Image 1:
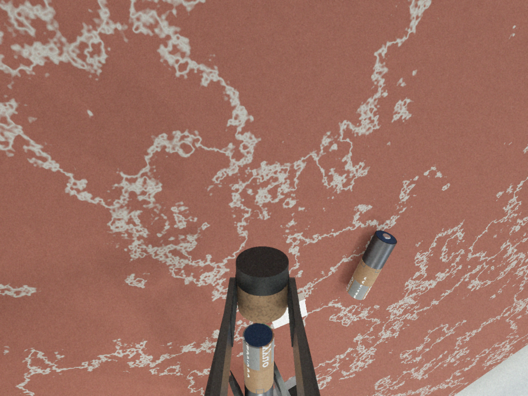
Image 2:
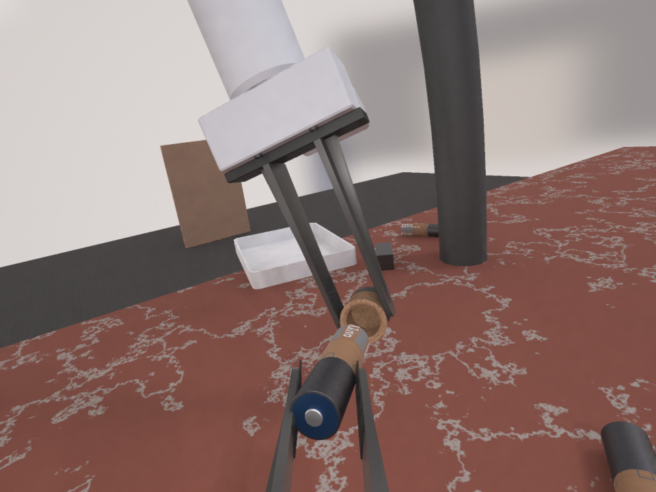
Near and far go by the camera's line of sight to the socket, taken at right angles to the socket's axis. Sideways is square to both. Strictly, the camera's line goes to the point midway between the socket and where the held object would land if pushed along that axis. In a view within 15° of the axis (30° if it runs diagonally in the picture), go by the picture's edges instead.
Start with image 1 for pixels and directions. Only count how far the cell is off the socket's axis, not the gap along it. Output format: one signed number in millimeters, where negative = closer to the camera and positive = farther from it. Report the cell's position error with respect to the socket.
1.2

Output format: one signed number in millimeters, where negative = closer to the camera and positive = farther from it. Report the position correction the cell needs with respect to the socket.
-1.2

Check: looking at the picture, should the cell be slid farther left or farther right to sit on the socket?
Farther right

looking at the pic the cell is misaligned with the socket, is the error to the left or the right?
to the left

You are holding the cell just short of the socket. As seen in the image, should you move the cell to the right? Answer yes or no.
Yes
